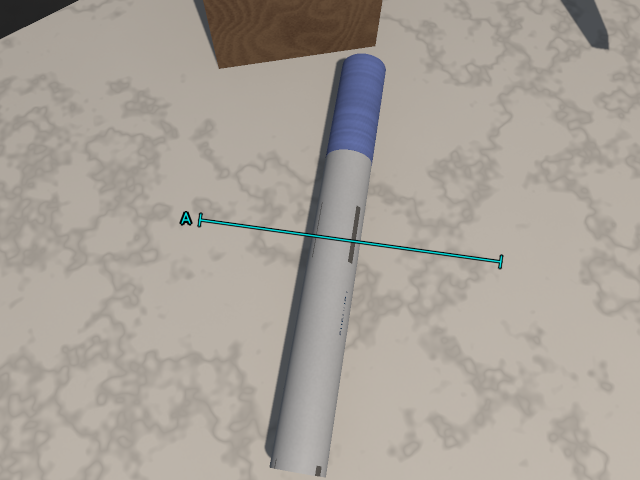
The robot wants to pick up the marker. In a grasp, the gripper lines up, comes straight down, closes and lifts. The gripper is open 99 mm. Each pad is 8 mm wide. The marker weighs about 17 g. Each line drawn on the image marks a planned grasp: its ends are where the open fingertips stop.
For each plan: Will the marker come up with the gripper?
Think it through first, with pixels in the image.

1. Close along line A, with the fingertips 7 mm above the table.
Open fingertips: (200, 219) and (500, 261)
Way in: clear.
The fingers overlap it by 9 mm from their tips.
Width at the pads: 15 mm
Once gripped, the pads press on it head-on.
Weight: about 17 g
Center of mass: (335, 240), 1 mm horizontally from the middle of where it's gripped
The pads can hold that.
Answer: Yes
